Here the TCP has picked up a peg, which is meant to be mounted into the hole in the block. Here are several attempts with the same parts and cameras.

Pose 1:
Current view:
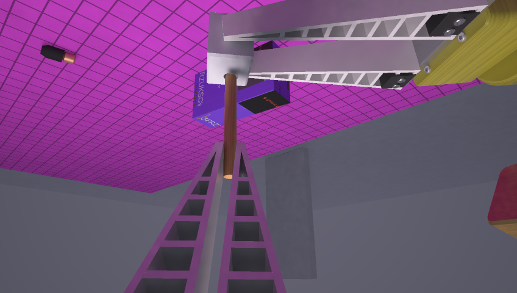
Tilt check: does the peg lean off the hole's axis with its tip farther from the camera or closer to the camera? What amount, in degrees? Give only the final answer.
4° farther
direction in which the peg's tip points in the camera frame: [-0.02, -0.93, 0.38]

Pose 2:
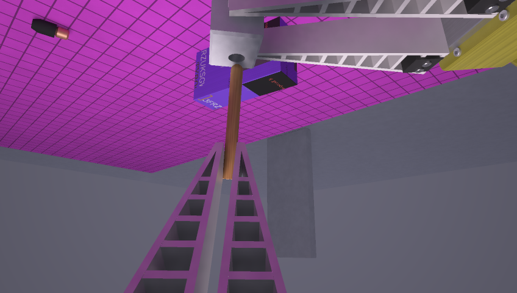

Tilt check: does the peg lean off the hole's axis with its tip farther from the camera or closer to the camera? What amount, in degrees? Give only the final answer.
8° closer

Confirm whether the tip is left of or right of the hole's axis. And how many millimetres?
0 mm
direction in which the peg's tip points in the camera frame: [0.06, -0.99, 0.12]

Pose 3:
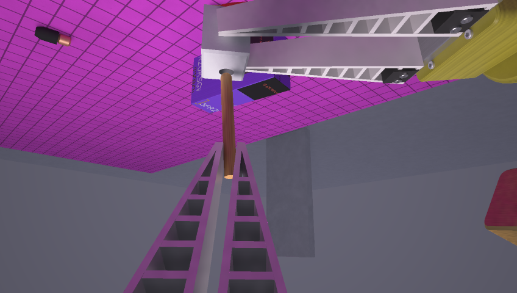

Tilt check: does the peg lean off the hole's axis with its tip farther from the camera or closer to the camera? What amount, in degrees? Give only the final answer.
8° farther

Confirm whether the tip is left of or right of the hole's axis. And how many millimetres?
0 mm
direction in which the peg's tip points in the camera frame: [-0.07, -0.93, 0.36]

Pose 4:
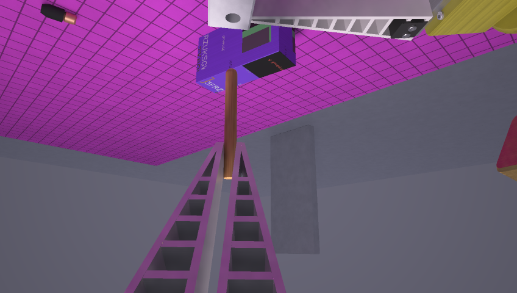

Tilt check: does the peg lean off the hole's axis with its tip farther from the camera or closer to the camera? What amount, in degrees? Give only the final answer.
1° farther

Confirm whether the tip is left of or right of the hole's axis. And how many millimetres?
0 mm
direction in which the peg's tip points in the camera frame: [-0.01, -0.97, 0.26]
